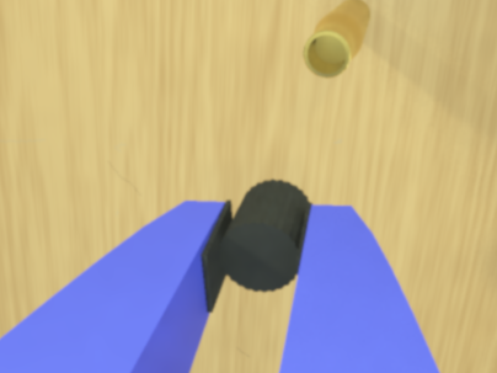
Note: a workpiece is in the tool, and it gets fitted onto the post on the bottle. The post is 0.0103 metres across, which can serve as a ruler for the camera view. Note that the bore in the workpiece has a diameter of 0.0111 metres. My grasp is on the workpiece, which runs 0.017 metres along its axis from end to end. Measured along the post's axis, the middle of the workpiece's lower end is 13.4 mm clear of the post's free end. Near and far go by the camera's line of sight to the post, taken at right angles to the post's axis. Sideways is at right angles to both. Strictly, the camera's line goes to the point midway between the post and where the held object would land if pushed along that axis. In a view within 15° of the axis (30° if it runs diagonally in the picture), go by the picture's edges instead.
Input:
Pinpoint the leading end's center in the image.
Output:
(277, 211)

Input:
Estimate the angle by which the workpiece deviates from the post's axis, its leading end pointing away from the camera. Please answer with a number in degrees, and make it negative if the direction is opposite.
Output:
-3.4

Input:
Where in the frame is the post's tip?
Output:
(326, 54)

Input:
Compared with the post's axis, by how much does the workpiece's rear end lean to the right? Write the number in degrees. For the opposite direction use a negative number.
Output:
+2.1

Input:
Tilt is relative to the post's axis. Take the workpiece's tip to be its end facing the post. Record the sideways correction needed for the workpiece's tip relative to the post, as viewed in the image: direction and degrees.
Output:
Right, 2.1°

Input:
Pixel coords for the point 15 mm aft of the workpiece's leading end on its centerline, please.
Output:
(261, 252)

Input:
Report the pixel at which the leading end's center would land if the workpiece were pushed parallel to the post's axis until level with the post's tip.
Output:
(288, 185)

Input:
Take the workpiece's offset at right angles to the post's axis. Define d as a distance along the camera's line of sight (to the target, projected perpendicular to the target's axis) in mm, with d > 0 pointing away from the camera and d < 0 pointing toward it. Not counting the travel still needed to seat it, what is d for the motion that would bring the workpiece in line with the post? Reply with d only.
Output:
-32

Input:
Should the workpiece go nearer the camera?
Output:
Yes

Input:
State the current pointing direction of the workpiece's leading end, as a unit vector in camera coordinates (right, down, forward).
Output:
[0.05, -0.38, 0.92]
